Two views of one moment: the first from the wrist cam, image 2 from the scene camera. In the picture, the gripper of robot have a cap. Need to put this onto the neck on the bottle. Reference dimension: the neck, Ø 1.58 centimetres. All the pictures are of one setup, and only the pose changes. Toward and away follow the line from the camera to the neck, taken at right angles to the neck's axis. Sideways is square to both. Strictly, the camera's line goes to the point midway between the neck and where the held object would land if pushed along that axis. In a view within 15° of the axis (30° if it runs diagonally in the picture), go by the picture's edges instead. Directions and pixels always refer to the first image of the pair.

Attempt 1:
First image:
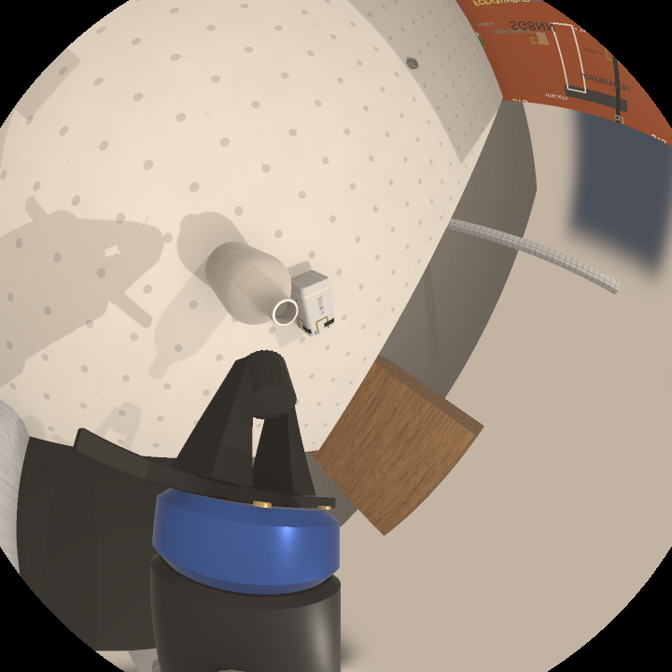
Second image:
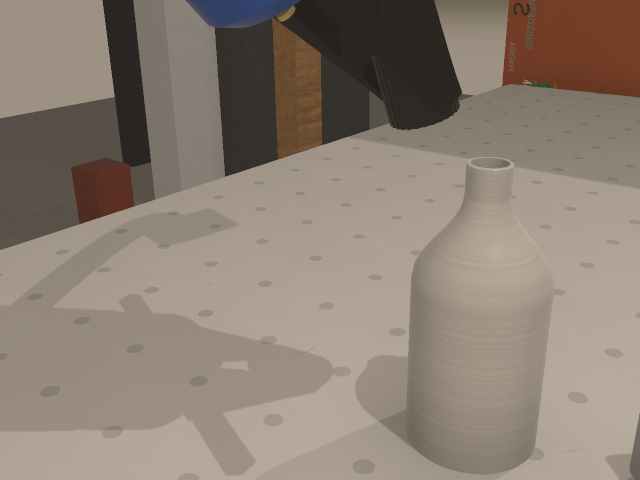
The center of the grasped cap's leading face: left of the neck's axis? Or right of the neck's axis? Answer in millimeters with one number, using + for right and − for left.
-27.2

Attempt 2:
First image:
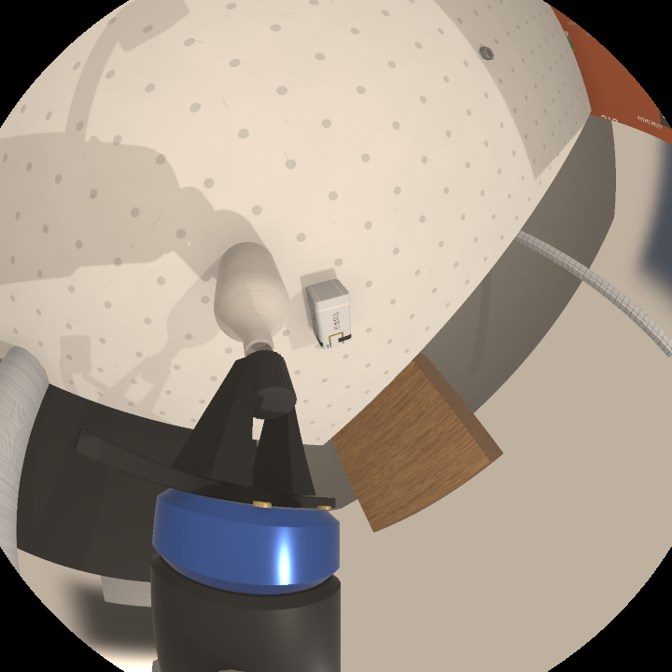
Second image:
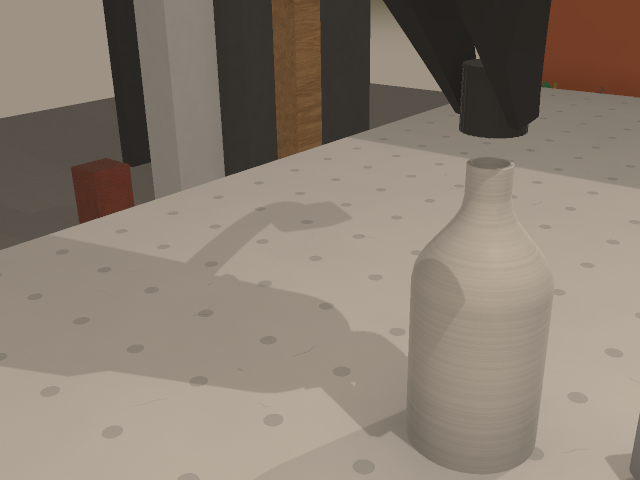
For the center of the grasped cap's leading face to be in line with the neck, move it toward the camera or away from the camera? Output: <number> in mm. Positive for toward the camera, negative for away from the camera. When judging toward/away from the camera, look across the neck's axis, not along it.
0.0
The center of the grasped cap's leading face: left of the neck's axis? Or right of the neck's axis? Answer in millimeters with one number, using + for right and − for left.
0.0
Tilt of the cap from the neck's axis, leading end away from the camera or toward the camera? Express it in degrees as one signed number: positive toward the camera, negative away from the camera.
0
